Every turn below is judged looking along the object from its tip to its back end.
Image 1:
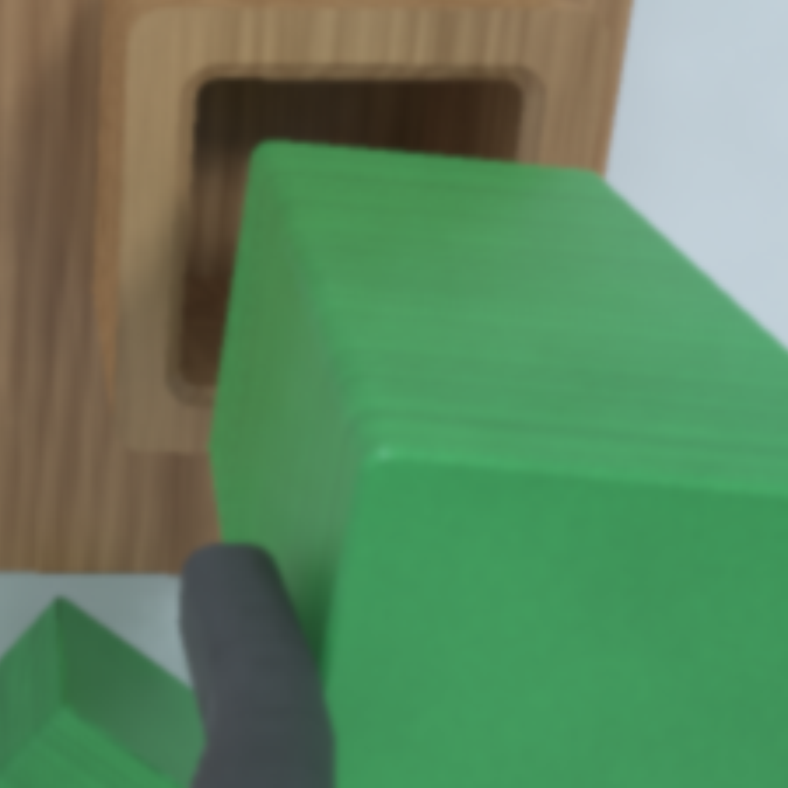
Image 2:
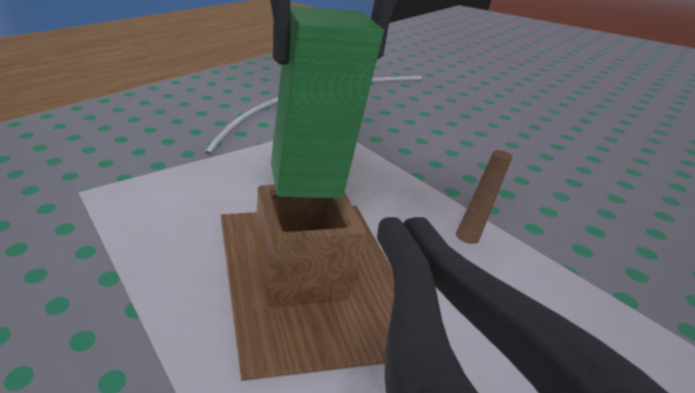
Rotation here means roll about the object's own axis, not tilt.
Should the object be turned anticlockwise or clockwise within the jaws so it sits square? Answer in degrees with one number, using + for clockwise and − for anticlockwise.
4

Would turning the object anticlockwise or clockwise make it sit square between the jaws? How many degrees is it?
clockwise, 4°
